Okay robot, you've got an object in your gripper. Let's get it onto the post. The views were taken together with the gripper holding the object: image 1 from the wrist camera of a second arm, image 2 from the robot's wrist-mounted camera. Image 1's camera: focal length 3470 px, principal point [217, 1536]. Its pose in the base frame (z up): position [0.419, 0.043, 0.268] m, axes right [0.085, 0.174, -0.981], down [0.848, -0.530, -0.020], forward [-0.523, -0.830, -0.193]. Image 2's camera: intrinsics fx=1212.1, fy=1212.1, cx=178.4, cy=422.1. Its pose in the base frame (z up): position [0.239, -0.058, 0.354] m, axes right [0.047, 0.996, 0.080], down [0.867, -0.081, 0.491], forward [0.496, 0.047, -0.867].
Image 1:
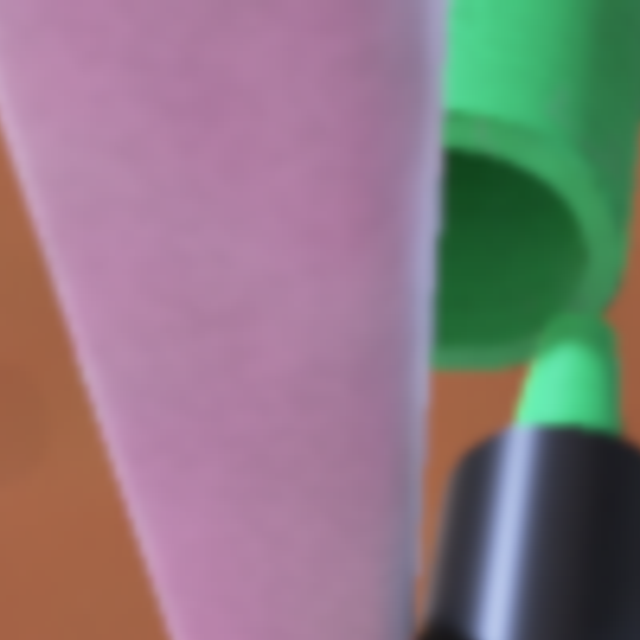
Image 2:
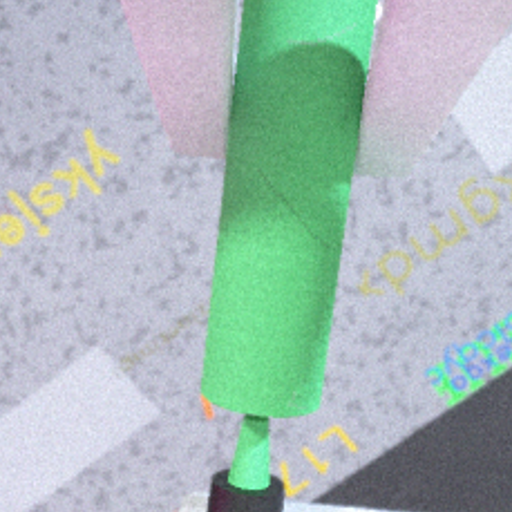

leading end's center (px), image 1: [453, 252]
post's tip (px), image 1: [579, 340]
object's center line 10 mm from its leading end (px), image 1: [479, 67]
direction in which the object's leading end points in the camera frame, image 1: [-0.13, 0.90, -0.41]
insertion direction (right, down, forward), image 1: [-0.13, 0.90, -0.41]
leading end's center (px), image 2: [259, 399]
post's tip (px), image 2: [256, 417]
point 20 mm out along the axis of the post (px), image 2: [277, 250]
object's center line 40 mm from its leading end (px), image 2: [306, 31]
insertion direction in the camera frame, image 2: [-0.10, 0.95, 0.31]
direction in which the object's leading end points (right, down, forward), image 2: [-0.10, 0.95, 0.31]
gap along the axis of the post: 3.8 mm
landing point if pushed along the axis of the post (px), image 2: [255, 431]
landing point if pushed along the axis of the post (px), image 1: [443, 326]
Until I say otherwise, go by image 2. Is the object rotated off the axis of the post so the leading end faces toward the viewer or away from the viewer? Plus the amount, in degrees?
0°
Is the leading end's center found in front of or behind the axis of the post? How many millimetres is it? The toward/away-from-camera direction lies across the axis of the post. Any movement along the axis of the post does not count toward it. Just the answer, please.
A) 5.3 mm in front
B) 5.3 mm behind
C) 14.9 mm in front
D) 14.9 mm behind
A
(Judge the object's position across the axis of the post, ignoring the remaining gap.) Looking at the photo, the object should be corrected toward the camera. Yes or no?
No
